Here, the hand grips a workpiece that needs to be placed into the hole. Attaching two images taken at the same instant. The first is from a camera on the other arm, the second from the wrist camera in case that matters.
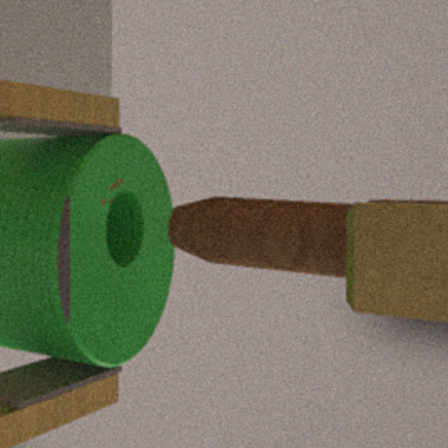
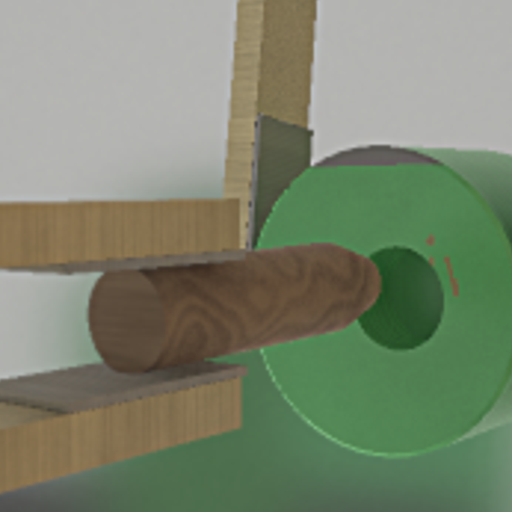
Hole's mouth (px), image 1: (125, 228)
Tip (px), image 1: (176, 226)
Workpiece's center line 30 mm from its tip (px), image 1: (295, 236)
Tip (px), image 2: (357, 281)
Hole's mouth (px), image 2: (396, 298)
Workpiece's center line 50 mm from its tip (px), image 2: (179, 311)
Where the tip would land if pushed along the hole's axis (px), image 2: (403, 275)
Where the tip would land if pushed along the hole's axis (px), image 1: (117, 223)
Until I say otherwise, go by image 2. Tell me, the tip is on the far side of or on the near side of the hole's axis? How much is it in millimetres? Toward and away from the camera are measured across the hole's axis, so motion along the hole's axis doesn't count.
Near side, 2.4 mm
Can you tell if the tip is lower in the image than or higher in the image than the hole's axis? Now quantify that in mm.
Higher, 4.4 mm
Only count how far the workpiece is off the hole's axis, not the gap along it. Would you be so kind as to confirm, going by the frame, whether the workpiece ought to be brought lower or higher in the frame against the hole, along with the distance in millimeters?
Lower, 4.4 mm
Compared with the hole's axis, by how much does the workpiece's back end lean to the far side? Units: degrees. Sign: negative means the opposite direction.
+2
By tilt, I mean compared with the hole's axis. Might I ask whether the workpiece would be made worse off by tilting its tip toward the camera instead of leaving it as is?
Yes
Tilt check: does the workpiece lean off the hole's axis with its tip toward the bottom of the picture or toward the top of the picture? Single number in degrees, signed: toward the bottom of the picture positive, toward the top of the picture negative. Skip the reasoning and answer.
-1
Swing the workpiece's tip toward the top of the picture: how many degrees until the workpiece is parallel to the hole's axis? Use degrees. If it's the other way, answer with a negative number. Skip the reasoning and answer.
-1
